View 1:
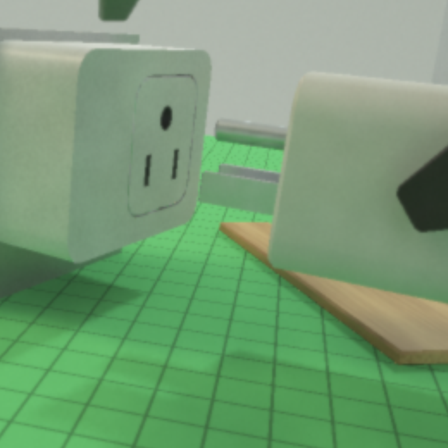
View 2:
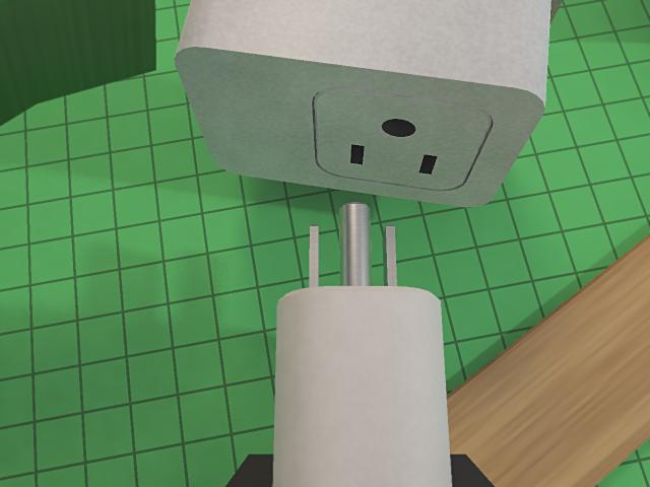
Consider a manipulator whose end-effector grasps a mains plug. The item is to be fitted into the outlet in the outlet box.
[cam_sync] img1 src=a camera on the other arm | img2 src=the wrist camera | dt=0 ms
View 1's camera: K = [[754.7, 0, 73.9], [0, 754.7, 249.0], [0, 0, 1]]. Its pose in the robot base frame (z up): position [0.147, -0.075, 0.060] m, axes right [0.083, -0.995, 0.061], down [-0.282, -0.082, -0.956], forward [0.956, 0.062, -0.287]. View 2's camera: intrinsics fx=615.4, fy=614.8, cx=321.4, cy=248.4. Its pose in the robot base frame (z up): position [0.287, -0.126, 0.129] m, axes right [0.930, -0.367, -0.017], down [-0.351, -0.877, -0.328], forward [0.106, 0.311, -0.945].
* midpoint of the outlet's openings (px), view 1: (163, 144)
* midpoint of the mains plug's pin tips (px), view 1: (213, 157)
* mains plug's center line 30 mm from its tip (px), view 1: (364, 181)
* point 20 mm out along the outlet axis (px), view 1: (247, 158)
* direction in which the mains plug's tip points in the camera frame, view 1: [-0.89, -0.20, 0.40]
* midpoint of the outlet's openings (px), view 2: (395, 145)
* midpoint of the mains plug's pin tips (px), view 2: (352, 219)
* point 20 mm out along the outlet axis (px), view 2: (379, 255)
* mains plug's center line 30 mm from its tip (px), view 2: (355, 408)
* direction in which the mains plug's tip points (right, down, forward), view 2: [0.00, -0.95, 0.31]
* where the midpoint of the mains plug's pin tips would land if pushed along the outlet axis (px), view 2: (365, 142)
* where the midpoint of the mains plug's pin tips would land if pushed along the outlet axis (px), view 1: (152, 147)

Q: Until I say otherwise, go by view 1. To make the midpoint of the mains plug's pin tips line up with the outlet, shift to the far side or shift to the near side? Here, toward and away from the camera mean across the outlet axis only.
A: far side

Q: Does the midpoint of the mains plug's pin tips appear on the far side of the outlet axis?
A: no

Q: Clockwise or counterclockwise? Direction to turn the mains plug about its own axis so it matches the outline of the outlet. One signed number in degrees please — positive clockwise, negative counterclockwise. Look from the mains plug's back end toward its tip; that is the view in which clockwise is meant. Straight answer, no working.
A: -1

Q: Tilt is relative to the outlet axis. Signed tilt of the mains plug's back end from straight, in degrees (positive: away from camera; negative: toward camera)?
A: +10°

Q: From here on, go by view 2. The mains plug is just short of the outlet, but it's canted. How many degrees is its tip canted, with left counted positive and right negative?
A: +9°

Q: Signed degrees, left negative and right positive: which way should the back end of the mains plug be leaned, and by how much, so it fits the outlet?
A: -9°
